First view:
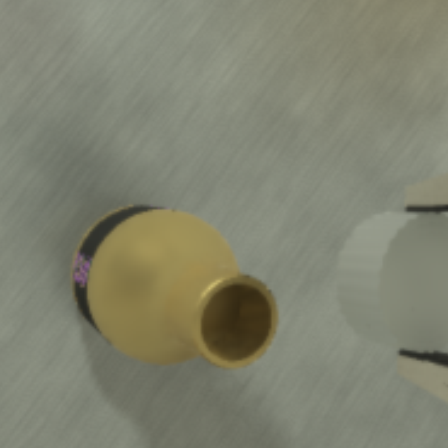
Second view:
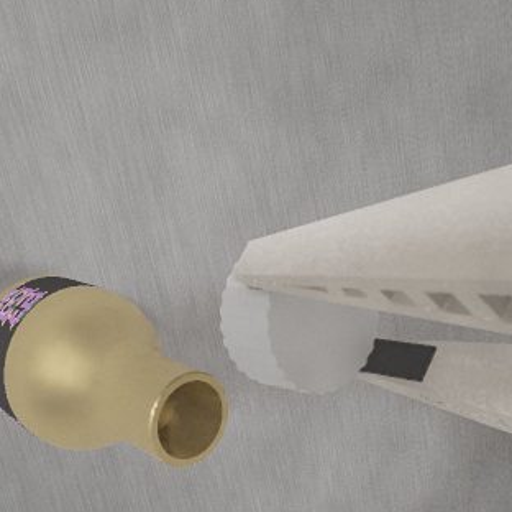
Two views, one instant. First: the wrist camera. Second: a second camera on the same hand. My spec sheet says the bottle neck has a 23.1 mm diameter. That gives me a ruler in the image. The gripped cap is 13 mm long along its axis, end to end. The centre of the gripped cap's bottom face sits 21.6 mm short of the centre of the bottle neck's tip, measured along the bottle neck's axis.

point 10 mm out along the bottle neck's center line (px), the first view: x=256, y=332
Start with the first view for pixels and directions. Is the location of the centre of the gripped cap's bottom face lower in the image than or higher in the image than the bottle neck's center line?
higher
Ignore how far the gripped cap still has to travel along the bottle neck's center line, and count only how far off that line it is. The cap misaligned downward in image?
No
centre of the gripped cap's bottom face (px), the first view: x=386, y=277
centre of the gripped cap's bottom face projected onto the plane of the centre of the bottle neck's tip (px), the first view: x=331, y=264
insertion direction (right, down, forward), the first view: [-0.40, -0.15, 0.91]
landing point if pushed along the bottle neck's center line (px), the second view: x=207, y=295
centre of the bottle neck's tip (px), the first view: x=237, y=322
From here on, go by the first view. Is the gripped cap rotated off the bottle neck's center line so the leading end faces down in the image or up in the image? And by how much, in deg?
down, 5°
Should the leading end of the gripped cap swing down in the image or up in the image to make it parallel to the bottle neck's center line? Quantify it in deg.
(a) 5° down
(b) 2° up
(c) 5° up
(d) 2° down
c
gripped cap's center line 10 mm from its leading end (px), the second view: x=314, y=315
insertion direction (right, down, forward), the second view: [-0.49, -0.16, 0.86]
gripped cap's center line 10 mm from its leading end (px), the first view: x=420, y=281
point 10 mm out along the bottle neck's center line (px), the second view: x=219, y=433
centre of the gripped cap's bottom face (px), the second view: x=276, y=312
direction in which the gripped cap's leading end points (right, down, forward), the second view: [-0.48, -0.05, 0.88]
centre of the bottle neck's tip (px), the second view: x=190, y=420
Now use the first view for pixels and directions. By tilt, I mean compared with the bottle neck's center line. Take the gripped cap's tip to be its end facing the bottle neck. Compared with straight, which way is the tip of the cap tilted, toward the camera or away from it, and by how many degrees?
Toward the camera, 3°
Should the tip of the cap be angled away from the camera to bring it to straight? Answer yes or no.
yes
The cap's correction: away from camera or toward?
Toward the camera.
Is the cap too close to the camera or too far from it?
Too far
